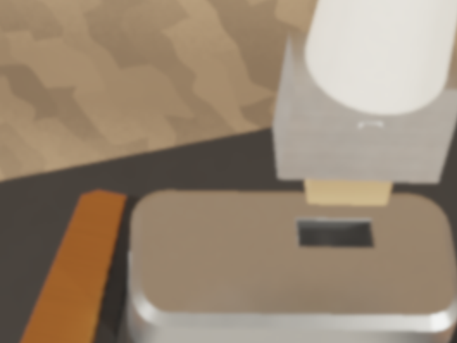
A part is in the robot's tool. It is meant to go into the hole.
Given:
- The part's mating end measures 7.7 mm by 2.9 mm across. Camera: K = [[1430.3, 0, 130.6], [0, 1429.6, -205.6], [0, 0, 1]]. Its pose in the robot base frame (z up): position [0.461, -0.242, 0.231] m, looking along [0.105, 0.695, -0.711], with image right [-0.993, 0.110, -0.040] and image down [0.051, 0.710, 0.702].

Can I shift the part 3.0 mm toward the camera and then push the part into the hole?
No. That move goes the wrong way. Tilt the part's rear end 4 deg toward the camera, pivoting on its tip. Move the part 3.0 mm away from the camera. Then slide it straight in.
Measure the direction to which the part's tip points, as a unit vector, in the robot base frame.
[0.15, 0.98, 0.10]
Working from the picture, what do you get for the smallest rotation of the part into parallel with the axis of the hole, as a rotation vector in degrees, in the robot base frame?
[-4, 1, 1]
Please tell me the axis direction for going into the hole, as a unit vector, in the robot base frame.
[0.14, 0.99, 0.03]
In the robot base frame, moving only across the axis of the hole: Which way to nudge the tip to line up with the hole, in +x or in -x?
-x
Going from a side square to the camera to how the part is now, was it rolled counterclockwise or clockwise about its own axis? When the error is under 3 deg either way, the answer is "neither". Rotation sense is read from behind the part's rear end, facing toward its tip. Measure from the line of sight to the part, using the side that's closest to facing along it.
counterclockwise
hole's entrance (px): [335, 233]
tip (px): [344, 192]
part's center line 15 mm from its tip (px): [367, 94]
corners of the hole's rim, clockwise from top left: [296, 219], [370, 220], [374, 247], [299, 246]
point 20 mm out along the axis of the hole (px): [361, 125]
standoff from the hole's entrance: 12.7 mm
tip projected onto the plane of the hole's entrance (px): [329, 257]
